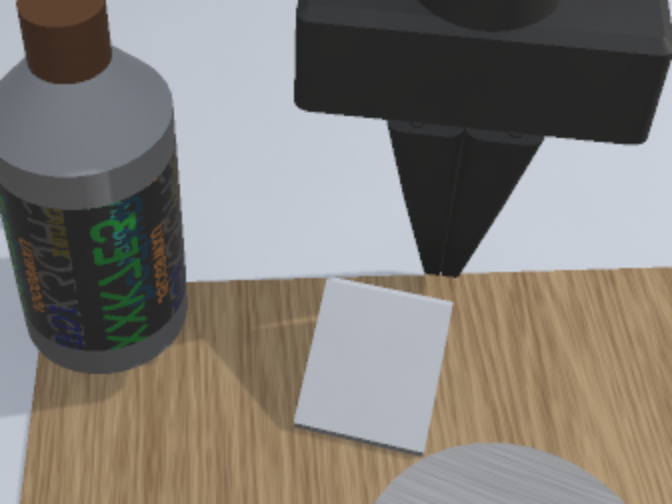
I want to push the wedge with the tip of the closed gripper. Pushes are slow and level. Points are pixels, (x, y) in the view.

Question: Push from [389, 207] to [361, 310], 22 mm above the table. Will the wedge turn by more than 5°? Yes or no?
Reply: Yes
